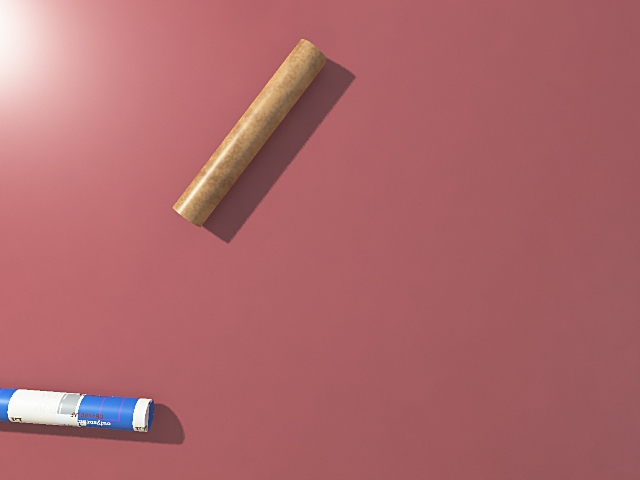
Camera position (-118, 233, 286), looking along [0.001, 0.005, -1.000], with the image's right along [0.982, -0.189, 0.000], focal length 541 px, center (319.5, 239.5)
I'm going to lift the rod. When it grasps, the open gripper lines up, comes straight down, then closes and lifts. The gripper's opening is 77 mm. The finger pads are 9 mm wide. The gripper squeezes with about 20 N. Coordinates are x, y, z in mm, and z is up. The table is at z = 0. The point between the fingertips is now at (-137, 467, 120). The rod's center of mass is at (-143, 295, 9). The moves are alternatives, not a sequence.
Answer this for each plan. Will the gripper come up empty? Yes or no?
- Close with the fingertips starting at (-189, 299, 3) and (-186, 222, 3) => Yes
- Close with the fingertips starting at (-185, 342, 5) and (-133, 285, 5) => No
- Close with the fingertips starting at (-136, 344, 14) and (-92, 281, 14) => Yes
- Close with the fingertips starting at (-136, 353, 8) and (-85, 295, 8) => No
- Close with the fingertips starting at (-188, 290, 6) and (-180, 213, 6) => Yes
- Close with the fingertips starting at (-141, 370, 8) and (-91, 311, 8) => No
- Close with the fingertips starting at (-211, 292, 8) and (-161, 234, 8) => No
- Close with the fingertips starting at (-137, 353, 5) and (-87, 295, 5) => No
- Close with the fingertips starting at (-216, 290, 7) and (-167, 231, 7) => Yes
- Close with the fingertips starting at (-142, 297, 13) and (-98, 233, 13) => Yes
